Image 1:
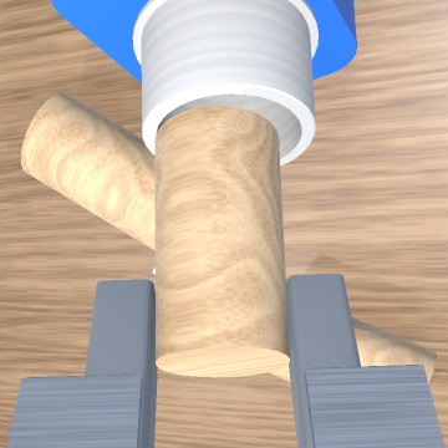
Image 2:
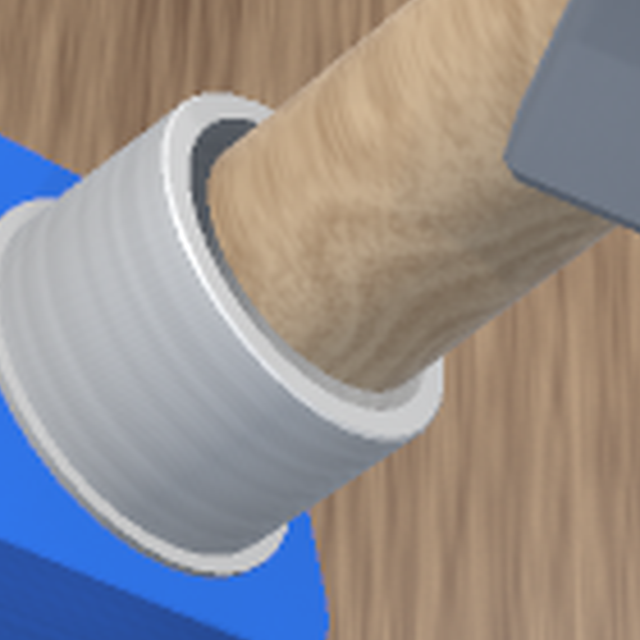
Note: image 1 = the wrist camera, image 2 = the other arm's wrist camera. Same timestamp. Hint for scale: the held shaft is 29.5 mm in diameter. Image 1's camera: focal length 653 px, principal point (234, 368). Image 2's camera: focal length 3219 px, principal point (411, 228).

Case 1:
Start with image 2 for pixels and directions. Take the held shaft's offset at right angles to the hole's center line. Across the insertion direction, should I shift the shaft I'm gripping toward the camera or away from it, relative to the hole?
I should shift it away from the camera.
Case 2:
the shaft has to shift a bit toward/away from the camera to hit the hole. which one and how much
away, 2.8 mm
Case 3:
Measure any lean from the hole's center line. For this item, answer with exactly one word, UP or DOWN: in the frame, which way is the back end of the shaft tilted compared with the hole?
UP
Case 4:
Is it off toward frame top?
No
